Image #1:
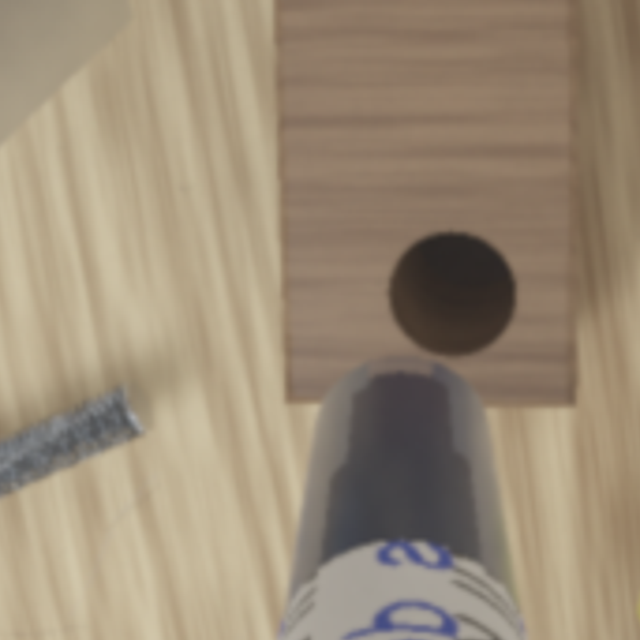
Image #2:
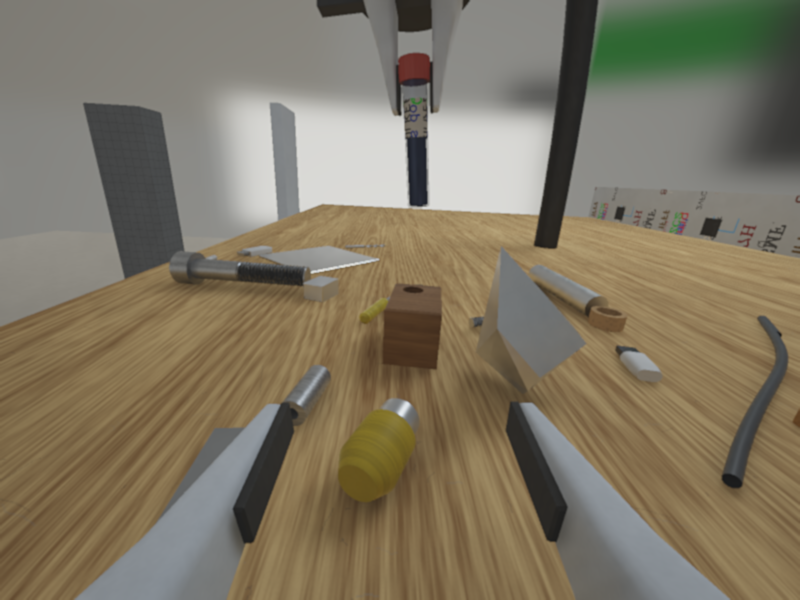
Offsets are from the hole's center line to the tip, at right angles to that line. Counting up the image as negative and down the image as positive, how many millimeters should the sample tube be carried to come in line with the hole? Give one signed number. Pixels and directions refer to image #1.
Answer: +2 mm
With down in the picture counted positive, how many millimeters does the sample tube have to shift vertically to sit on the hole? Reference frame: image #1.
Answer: 2 mm
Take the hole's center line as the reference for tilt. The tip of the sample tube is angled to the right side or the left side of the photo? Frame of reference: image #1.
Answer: It is angled to the left side.
